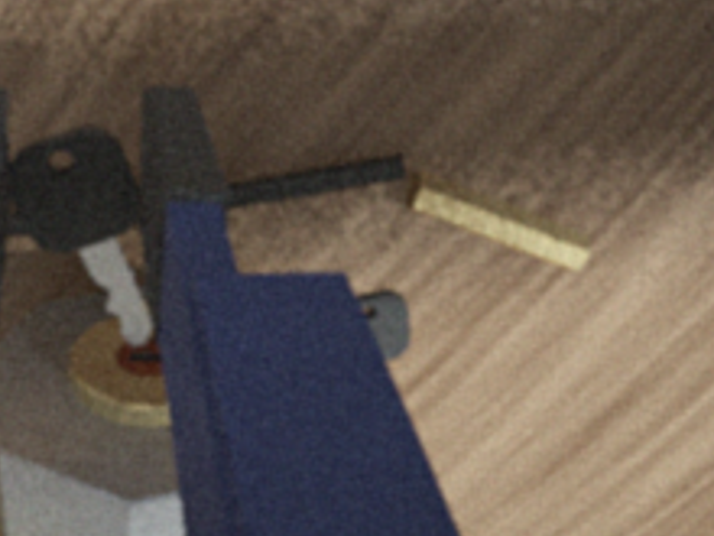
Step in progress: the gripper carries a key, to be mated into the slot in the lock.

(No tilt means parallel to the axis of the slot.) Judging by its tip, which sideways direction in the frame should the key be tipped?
Left

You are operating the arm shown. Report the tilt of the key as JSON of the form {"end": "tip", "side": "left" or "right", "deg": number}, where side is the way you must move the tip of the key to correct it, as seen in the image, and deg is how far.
{"end": "tip", "side": "left", "deg": 22}

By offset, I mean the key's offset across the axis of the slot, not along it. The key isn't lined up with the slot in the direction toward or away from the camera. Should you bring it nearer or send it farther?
Farther

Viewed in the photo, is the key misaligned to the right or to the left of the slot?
Left

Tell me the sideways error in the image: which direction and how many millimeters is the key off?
Left, 1.5 mm
